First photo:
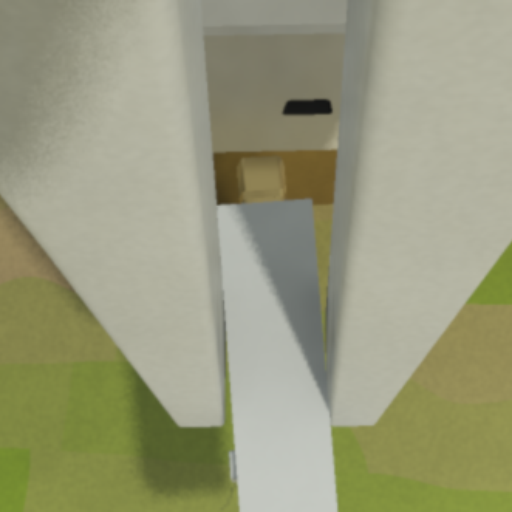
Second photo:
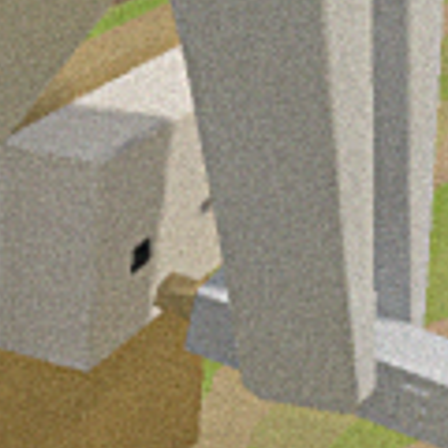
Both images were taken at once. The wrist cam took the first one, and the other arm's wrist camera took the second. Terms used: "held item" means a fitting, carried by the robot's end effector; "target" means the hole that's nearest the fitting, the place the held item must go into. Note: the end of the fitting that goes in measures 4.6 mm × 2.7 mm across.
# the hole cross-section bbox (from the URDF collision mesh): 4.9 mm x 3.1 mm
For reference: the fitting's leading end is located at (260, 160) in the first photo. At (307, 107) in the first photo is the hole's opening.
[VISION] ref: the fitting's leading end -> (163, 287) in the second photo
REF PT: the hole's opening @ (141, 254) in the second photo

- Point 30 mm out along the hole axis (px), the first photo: (321, 406)
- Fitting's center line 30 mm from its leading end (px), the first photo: (284, 471)
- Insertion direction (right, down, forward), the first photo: [-0.03, -0.97, 0.25]
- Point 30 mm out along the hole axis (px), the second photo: (403, 314)
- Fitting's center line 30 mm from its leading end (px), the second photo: (430, 387)
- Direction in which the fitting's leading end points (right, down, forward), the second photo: [-0.82, -0.31, 0.47]
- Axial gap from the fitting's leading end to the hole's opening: 5.1 mm
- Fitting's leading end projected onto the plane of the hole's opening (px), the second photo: (121, 277)
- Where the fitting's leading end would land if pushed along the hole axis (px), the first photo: (258, 112)
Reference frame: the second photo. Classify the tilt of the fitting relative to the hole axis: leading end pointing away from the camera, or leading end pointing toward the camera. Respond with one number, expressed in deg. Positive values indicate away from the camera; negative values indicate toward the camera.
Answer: -6
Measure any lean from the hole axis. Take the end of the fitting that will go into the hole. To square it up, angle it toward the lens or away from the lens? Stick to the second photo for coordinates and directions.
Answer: Away from the lens
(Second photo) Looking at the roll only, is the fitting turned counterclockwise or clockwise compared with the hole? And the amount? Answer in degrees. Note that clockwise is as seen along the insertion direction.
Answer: Counterclockwise, 1°
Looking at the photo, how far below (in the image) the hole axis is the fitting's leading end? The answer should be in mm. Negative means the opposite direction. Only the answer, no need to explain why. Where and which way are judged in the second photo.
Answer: 2.8
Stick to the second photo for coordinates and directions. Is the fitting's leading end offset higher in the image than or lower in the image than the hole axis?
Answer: Lower
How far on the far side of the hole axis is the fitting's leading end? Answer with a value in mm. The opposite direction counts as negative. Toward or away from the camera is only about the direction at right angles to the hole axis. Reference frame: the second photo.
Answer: -3.9
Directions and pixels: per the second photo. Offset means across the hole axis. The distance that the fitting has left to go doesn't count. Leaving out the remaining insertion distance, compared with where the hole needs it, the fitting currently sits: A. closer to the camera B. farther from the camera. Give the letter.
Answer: A
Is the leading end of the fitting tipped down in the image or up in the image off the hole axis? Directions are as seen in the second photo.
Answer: Up
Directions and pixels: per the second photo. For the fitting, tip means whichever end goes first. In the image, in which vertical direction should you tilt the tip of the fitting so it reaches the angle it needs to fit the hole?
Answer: Down
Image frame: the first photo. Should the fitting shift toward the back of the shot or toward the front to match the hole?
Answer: Toward the front
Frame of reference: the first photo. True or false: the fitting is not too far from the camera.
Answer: False
